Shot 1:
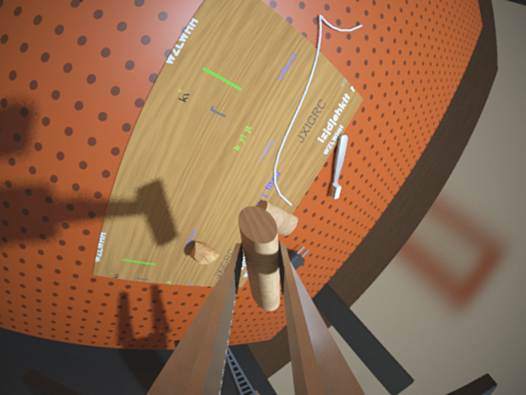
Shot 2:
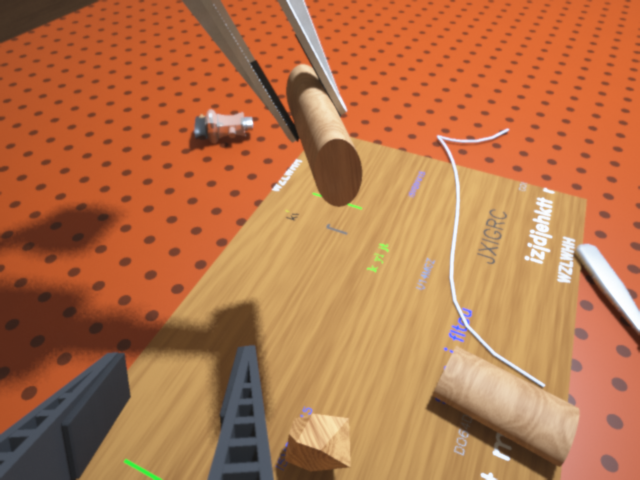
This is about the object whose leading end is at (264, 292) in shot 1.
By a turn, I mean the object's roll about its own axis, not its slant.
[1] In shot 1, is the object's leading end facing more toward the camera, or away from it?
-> Away
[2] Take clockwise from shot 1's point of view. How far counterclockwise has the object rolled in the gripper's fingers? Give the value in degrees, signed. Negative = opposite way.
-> 21
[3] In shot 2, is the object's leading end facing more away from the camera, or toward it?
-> Toward
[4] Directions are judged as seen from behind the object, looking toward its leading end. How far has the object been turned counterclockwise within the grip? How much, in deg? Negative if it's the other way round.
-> 21
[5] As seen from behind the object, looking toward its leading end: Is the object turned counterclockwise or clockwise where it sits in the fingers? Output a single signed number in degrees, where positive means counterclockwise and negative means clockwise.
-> 21
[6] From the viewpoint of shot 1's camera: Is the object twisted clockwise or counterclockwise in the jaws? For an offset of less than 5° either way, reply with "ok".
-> Counterclockwise
